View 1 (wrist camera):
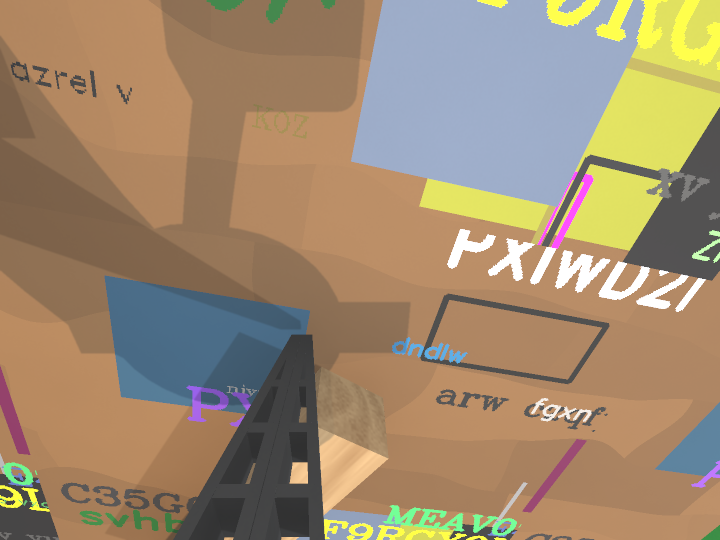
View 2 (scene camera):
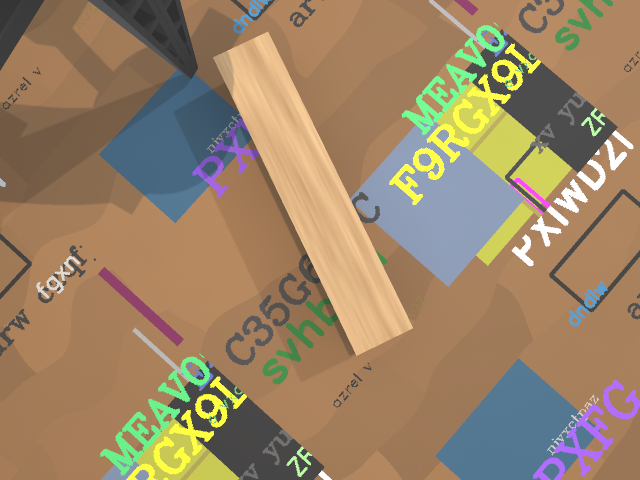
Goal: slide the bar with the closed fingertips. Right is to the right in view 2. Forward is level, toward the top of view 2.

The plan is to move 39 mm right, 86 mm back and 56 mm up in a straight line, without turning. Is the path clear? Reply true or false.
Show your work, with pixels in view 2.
Path of the gripper's tip: [191, 71] to [236, 200]
Height above the table: 5 mm to 61 mm
Nothing is in the way.
Answer: true
